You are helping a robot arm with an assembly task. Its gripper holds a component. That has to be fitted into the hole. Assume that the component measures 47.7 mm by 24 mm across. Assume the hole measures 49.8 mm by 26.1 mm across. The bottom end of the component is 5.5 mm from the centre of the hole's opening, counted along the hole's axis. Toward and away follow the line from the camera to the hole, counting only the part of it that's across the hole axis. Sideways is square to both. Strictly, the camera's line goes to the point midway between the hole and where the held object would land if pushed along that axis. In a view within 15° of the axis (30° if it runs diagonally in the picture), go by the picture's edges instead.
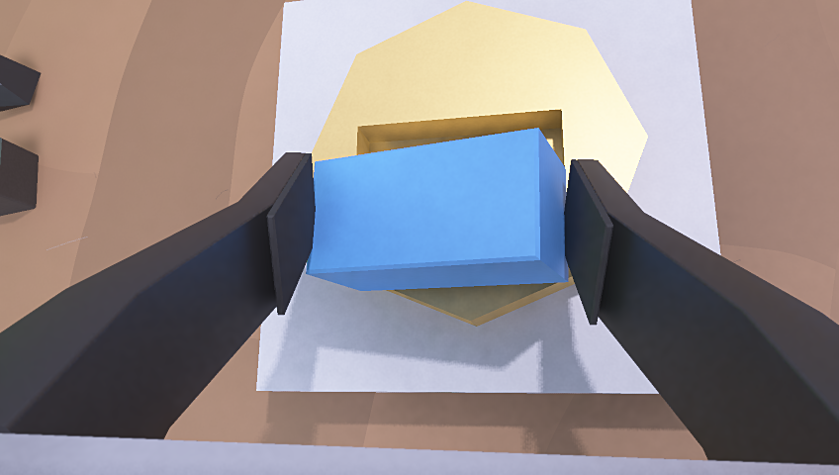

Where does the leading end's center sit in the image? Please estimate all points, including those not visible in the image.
(459, 233)
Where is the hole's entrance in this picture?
(456, 168)
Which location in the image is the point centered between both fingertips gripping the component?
(439, 199)
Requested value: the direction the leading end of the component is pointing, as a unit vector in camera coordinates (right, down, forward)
[0.43, 0.23, 0.87]
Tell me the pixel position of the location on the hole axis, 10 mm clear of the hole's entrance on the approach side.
(449, 152)
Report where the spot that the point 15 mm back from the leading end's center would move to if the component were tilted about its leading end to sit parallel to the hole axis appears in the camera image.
(448, 214)
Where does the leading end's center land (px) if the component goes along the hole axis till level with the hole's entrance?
(462, 239)
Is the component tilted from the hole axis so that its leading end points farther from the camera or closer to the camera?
closer
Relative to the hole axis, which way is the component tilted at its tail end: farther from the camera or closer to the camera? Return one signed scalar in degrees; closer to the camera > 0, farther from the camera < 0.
-6
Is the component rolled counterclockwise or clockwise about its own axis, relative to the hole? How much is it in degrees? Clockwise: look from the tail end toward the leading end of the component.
2 deg clockwise
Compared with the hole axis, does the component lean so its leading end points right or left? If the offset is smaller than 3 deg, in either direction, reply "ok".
right
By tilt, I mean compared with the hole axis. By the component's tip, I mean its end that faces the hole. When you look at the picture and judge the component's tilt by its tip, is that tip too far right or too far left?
The tip is too far right.
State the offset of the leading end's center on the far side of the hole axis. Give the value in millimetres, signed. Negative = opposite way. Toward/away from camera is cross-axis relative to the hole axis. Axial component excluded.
-16.4
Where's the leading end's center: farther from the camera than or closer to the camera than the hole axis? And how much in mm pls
16.4 mm closer
